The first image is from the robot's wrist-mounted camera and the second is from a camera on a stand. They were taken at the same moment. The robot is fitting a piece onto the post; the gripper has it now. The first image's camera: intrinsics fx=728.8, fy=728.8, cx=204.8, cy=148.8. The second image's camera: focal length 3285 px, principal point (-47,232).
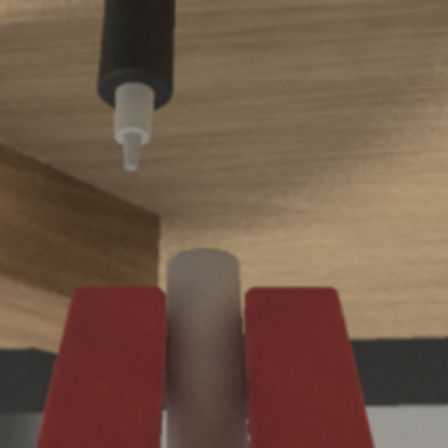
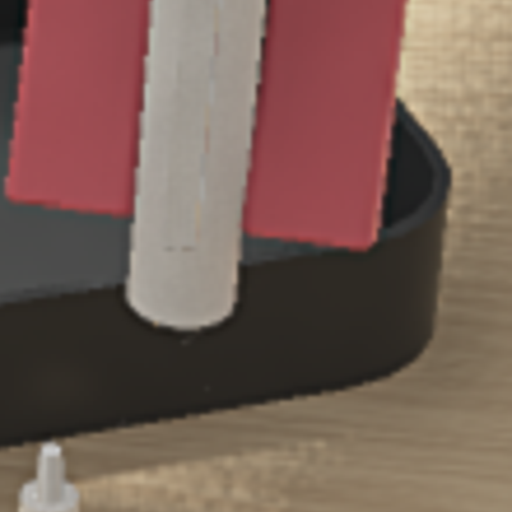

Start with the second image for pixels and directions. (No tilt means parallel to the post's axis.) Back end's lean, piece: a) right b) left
a

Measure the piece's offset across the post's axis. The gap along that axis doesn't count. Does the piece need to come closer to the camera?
Yes.

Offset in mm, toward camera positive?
-2.1 mm

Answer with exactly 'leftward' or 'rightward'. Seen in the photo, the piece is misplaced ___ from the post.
rightward
